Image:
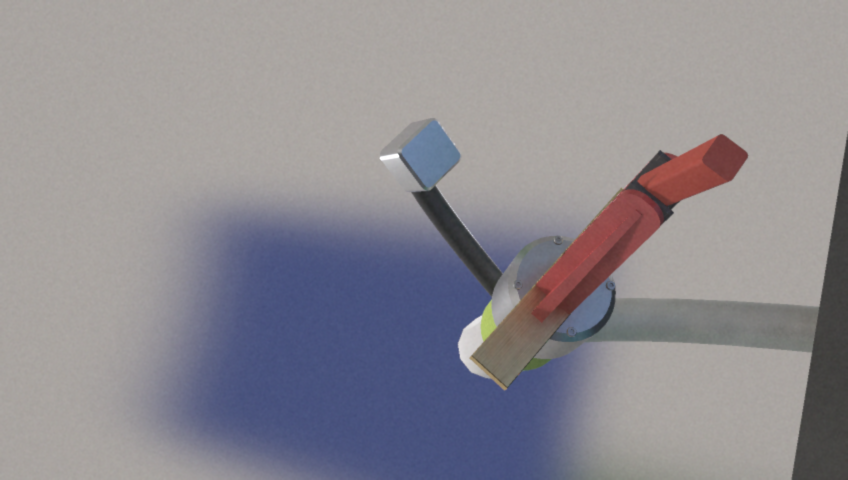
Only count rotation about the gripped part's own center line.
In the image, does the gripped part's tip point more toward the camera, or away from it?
toward

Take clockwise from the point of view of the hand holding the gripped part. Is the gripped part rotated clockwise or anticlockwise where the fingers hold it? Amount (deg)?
8° clockwise

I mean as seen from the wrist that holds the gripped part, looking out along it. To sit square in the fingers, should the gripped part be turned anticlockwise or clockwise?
anticlockwise

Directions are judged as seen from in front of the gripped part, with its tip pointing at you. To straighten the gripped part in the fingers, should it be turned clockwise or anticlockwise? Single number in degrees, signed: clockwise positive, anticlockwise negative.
8
